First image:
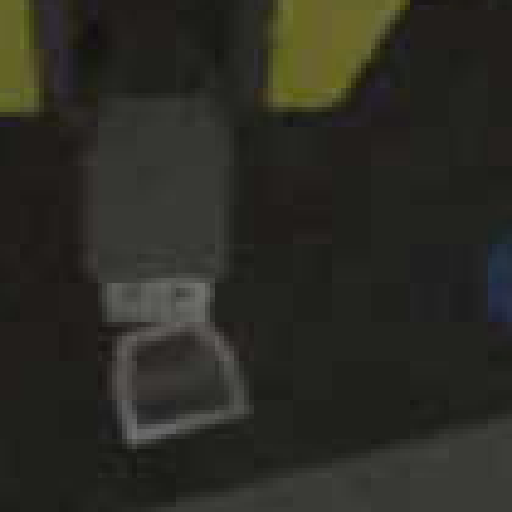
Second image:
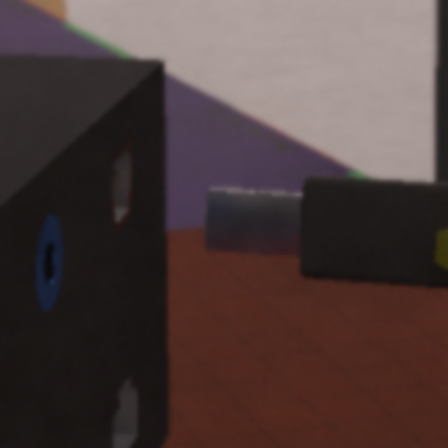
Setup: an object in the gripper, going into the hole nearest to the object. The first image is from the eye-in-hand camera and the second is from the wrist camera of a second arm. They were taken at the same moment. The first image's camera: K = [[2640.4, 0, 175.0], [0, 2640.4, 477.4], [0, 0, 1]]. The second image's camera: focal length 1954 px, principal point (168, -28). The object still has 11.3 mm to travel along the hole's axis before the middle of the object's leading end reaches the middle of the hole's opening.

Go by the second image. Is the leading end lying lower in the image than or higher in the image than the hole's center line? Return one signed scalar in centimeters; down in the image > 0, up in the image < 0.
0.35

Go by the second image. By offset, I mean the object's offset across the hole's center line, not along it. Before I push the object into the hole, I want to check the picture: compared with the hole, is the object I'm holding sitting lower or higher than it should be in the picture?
lower

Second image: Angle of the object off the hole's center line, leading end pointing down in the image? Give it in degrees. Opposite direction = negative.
-1

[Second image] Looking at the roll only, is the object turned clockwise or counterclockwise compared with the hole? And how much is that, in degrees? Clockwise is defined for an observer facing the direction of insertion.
clockwise, 14 deg

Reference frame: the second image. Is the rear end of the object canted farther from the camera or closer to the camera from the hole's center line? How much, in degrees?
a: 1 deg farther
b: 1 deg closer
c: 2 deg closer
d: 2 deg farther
c

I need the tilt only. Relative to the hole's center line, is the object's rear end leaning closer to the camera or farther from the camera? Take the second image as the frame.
closer
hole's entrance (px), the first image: (175, 377)
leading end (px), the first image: (156, 281)
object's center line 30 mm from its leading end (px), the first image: (153, 92)
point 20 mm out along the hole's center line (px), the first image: (164, 274)
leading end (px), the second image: (211, 219)
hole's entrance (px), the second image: (121, 185)
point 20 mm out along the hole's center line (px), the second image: (282, 193)
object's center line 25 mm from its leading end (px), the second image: (416, 232)
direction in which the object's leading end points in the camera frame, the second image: [-0.97, -0.03, 0.26]
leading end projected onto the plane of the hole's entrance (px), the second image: (122, 214)
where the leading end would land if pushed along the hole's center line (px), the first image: (162, 338)
